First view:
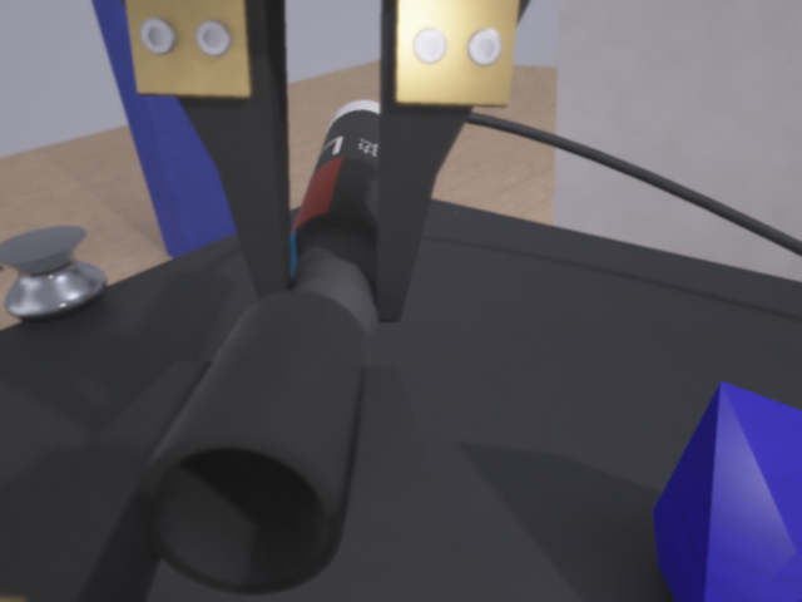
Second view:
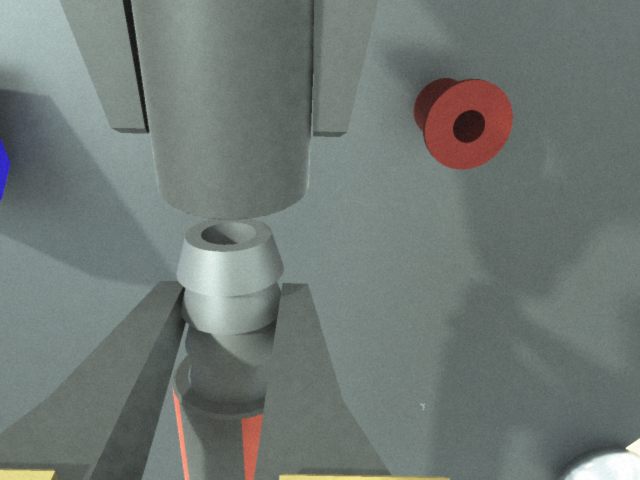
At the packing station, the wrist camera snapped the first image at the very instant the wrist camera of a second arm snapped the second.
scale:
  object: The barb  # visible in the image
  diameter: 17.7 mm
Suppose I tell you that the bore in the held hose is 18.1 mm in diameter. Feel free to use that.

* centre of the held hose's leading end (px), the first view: [301, 353]
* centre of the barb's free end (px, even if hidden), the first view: [325, 341]
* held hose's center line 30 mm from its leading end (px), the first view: [253, 483]
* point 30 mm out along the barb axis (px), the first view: [299, 473]
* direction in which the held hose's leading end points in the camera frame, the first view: [0.04, -0.40, 0.91]
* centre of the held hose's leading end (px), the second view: [235, 183]
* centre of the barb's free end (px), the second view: [228, 233]
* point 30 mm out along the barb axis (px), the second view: [215, 33]
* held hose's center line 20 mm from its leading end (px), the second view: [227, 37]
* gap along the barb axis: 10.1 mm
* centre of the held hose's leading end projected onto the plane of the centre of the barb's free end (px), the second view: [238, 246]
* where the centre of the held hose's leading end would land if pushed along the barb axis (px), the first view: [310, 317]

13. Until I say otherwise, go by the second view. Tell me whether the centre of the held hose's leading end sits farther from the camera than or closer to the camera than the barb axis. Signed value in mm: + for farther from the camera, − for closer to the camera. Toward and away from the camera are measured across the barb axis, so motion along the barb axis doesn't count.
-5.2

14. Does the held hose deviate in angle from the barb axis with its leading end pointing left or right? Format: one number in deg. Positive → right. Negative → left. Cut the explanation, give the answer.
-0.3

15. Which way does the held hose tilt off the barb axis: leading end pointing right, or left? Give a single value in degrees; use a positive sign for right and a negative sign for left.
-0.3

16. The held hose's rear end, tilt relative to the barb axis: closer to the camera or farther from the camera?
closer

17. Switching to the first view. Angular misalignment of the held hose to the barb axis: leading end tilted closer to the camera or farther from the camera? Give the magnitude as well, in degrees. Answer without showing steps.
farther, 7.2 degrees
